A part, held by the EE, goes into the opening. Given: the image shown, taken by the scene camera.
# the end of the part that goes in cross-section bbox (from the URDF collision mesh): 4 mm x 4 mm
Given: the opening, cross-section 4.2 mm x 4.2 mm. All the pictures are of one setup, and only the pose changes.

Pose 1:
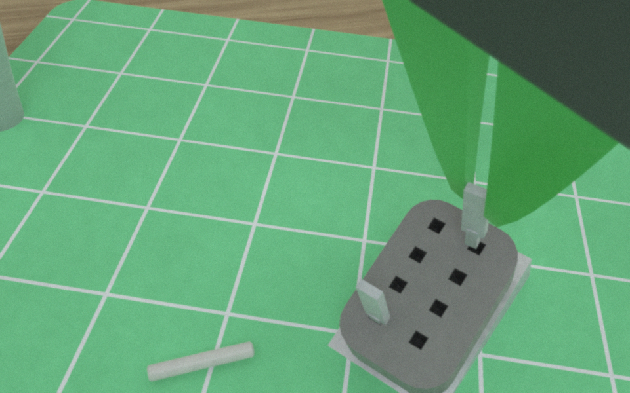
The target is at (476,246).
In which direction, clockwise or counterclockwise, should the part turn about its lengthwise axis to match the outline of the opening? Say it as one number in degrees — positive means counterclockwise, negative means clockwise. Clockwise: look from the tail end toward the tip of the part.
-6

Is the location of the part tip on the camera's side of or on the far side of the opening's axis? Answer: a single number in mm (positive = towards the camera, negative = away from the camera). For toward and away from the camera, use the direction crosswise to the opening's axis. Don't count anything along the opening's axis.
-0.6

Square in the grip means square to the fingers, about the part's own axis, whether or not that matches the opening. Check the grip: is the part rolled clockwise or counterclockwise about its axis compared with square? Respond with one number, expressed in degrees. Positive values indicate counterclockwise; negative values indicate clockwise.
20

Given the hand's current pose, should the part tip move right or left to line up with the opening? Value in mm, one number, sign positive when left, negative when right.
-1.3
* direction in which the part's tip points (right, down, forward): [0.17, 0.46, 0.87]

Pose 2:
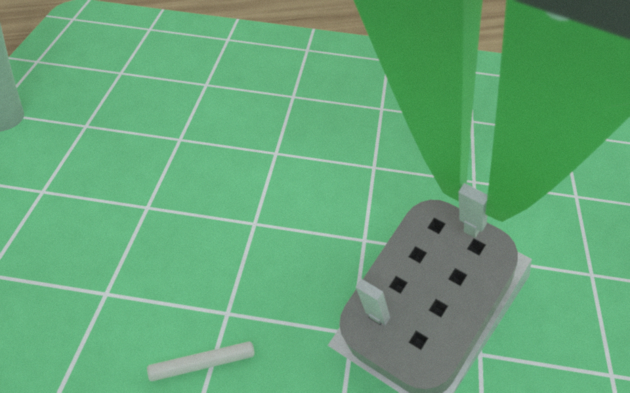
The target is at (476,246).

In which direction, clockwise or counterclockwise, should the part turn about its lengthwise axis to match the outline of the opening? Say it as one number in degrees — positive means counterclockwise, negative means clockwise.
0

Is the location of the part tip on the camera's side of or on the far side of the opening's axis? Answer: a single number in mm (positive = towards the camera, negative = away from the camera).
-0.8

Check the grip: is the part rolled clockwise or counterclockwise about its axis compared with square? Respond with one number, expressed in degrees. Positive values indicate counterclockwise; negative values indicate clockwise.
0

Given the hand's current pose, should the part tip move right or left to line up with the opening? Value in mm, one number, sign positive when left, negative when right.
-1.6
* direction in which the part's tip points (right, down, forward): [0.22, 0.32, 0.92]

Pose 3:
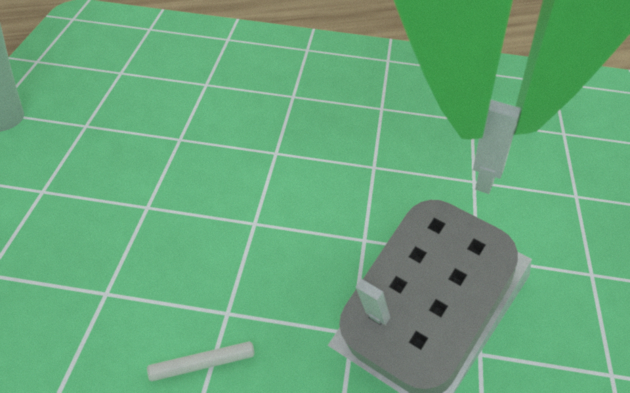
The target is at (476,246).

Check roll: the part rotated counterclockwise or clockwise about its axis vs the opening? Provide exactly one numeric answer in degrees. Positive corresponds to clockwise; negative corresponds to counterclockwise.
-10

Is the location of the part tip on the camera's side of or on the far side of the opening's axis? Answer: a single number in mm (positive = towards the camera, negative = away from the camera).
-1.1

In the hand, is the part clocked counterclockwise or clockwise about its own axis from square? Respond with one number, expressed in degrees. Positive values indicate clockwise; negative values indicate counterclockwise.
28

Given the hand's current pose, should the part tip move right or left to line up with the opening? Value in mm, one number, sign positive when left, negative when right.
0.5
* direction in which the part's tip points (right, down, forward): [0.11, 0.48, 0.87]

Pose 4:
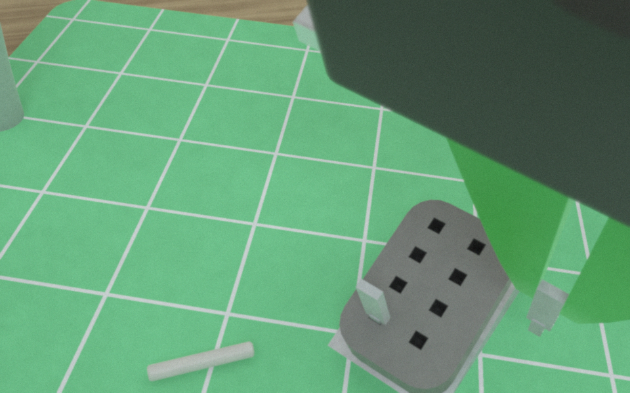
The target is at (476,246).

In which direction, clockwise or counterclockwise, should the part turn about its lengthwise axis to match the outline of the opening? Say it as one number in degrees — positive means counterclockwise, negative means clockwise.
1

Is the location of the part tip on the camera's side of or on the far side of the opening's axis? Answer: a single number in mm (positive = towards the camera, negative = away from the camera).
22.6

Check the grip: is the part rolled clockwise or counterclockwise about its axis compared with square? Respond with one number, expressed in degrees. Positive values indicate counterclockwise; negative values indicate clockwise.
0

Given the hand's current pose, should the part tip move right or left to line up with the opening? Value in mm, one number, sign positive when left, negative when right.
23.3
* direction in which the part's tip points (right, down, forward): [0.18, 0.44, 0.88]

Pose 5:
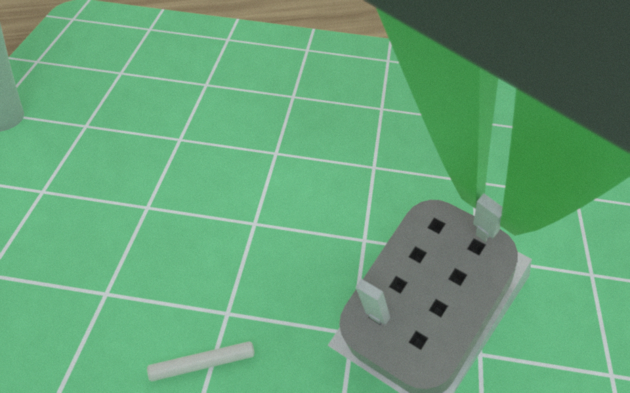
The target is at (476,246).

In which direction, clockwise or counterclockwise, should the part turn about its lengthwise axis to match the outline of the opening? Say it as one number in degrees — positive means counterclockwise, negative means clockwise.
8

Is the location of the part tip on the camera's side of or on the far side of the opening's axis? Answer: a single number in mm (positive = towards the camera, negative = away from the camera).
-2.9

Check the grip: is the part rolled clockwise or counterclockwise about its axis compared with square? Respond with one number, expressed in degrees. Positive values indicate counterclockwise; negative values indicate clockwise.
0

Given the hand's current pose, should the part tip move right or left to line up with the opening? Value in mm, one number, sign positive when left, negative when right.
2.0
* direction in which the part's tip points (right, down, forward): [0.19, 0.27, 0.94]

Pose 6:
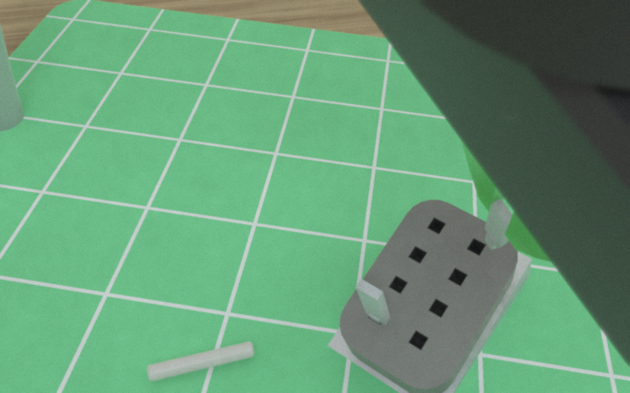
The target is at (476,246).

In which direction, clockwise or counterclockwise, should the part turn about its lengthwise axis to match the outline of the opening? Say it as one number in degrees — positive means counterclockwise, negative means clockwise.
27

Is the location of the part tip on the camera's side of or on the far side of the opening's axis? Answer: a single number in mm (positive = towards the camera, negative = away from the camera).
1.0

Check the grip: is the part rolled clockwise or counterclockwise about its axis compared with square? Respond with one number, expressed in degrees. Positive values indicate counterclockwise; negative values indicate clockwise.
0

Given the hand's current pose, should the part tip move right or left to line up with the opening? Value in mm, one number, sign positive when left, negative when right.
5.0
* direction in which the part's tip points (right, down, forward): [0.18, 0.29, 0.94]
